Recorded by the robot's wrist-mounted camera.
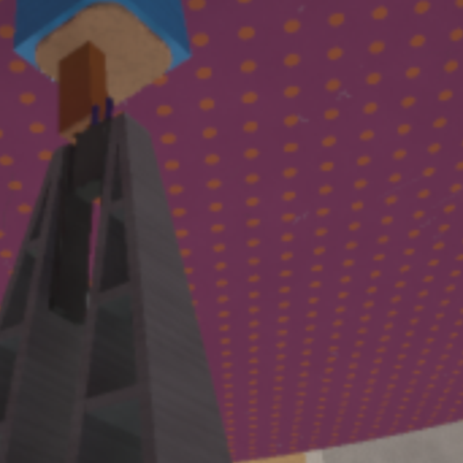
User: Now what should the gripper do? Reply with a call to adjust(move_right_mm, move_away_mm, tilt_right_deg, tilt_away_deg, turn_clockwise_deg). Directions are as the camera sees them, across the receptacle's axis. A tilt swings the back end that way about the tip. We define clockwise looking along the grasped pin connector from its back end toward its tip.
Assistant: adjust(-3.8, 8.4, 5, 0, 0)
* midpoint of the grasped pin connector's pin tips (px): (102, 102)
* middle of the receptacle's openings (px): (84, 131)
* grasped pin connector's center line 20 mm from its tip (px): (97, 185)
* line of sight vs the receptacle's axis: 47.4°
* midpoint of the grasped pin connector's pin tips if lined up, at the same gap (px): (84, 133)
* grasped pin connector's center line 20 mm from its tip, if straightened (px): (107, 184)
